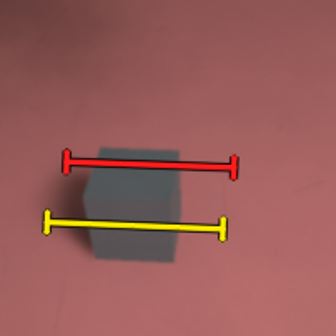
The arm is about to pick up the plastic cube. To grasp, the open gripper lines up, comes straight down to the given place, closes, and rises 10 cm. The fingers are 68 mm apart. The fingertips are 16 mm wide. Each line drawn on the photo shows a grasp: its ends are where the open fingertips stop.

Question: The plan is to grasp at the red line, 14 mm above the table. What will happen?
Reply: The fingers miss it, and close on air.
